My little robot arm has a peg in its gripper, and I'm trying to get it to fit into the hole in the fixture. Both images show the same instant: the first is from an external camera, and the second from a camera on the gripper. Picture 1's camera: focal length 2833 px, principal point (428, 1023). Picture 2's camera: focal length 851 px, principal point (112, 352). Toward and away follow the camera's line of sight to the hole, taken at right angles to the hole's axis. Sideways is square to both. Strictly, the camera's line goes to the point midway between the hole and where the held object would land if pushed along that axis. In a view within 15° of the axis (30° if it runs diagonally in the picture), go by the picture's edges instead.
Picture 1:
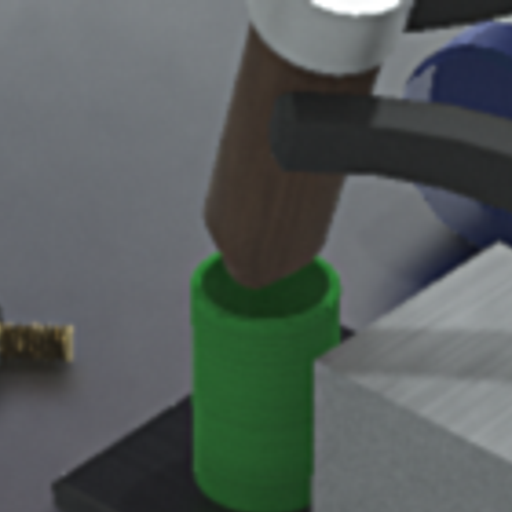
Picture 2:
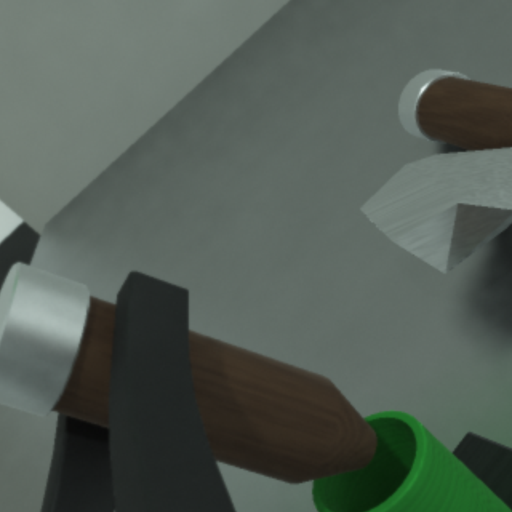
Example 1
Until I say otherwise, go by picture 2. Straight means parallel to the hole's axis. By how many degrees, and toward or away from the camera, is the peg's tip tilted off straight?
4.0 degrees, toward the camera.
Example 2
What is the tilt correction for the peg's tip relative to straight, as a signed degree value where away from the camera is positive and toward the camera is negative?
+4.0°
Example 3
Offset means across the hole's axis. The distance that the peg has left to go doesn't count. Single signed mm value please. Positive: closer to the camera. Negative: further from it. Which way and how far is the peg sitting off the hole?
-1.3
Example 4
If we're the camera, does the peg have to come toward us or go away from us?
toward us
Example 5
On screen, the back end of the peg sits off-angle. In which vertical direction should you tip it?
Up
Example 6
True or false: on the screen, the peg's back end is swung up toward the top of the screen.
False
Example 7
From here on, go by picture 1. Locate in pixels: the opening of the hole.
(265, 282)
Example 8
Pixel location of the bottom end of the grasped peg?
(252, 268)
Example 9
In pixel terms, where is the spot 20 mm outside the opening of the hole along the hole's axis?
(265, 186)
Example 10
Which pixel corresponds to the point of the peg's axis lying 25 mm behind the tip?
(277, 180)
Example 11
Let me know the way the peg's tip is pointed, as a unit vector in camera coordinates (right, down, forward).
[-0.24, 0.40, 0.89]
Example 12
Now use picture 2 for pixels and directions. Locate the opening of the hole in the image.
(365, 465)
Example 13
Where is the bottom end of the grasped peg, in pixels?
(363, 448)
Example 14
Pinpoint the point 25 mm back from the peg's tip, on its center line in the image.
(258, 413)
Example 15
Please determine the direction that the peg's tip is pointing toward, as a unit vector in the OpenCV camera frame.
[0.92, 0.30, 0.24]
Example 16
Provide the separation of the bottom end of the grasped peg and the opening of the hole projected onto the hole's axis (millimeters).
2.3
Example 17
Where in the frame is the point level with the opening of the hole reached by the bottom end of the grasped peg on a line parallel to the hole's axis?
(370, 454)
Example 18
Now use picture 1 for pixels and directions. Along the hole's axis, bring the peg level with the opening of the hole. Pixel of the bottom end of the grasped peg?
(252, 279)
